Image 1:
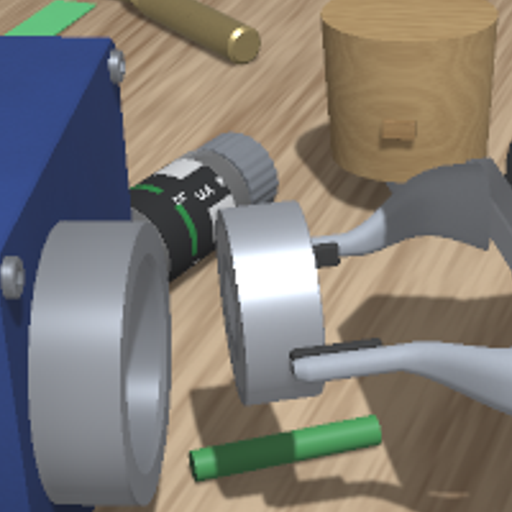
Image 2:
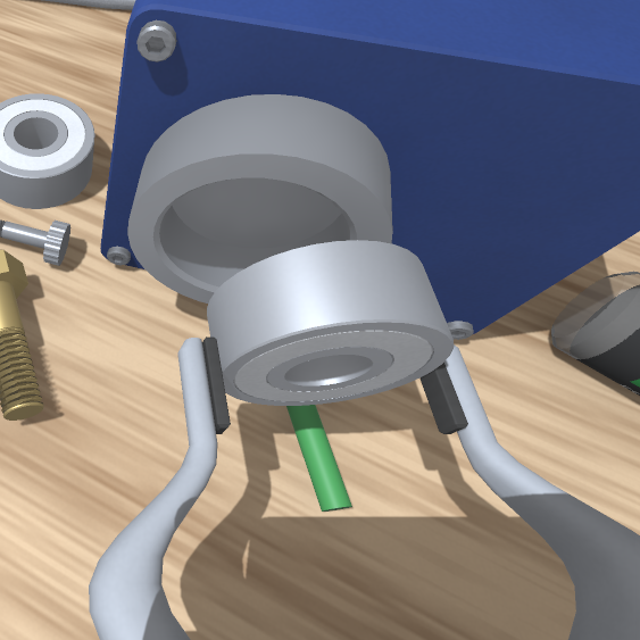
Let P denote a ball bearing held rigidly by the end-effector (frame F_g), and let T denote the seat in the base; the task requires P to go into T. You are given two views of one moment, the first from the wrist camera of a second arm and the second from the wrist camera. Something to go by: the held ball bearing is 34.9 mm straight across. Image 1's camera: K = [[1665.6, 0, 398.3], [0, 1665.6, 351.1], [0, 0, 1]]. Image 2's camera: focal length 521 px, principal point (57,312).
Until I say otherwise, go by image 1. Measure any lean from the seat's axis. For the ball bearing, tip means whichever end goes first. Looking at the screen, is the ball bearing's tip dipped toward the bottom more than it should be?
Yes
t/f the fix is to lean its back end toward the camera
true
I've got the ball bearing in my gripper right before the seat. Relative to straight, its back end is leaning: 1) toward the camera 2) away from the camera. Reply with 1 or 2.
2
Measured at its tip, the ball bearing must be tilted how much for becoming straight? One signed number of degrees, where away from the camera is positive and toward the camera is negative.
+13°
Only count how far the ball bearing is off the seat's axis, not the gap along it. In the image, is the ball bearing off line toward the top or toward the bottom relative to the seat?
Toward the top
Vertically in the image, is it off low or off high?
High
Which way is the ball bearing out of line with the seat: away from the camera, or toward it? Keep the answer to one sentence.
It is out of line away from the camera.
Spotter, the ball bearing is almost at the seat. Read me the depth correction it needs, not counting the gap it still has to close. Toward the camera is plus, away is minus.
+5.8 mm
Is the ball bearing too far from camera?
Yes
